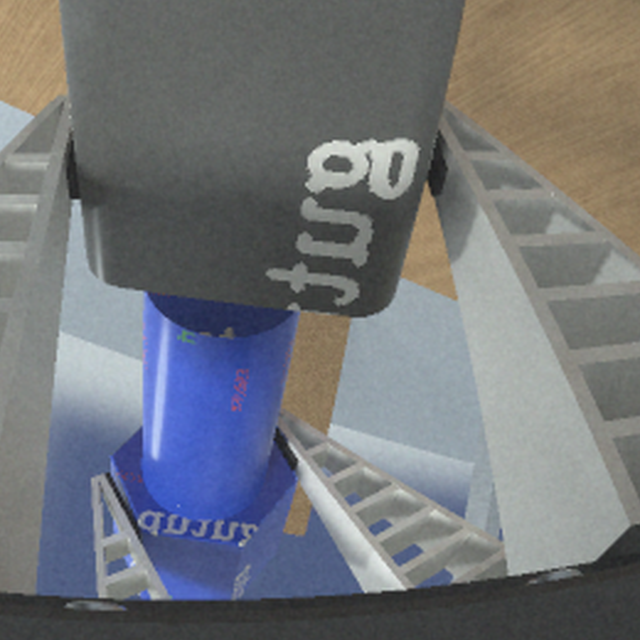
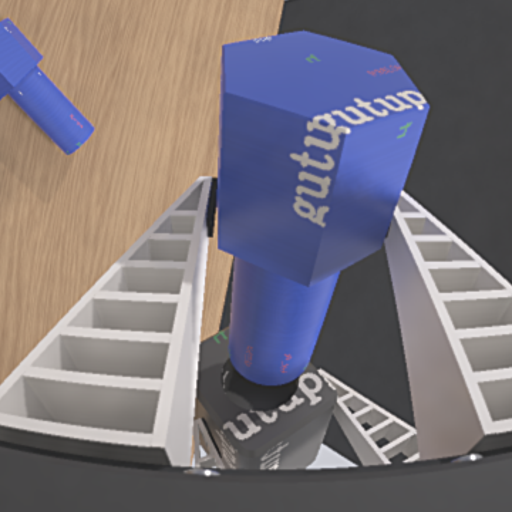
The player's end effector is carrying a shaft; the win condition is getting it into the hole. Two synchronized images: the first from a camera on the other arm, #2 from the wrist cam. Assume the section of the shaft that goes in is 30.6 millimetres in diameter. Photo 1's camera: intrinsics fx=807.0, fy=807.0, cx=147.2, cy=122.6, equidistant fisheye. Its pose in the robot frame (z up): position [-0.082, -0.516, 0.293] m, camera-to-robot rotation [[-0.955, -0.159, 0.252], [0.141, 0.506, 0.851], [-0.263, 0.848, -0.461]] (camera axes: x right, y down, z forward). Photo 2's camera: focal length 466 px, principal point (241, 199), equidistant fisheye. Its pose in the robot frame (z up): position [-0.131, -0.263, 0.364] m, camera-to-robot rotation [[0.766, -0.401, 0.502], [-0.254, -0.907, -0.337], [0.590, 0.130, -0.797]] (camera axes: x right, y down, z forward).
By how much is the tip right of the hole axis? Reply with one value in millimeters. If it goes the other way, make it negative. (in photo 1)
-2.5
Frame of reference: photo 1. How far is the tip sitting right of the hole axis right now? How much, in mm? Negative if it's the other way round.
-2.5
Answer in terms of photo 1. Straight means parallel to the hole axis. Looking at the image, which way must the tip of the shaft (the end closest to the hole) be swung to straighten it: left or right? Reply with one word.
left
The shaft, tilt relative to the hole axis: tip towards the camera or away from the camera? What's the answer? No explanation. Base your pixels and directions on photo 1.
Away
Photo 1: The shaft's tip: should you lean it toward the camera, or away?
toward
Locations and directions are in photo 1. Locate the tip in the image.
(224, 277)
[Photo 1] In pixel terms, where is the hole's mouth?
(244, 189)
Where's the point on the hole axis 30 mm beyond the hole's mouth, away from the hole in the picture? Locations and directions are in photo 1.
(236, 301)
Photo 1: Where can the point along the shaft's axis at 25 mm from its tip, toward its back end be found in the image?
(215, 362)
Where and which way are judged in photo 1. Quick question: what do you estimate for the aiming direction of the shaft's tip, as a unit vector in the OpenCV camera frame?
[0.01, -0.84, -0.55]
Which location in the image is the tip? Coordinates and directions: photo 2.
(269, 348)
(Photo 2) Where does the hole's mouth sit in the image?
(260, 376)
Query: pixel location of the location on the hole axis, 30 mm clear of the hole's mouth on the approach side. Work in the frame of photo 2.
(262, 334)
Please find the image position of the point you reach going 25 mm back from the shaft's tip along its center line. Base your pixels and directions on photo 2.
(277, 310)
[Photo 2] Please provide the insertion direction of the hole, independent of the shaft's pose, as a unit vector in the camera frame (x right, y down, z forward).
[0.01, 0.79, 0.62]
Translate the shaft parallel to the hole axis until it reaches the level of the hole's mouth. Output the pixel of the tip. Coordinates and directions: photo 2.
(267, 377)
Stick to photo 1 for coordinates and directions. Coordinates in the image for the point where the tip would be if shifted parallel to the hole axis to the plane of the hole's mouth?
(229, 195)
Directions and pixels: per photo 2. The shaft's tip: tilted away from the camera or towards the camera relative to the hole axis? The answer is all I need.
Away
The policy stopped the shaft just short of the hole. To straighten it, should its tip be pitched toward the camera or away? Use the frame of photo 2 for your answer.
Its tip should be pitched toward the camera.
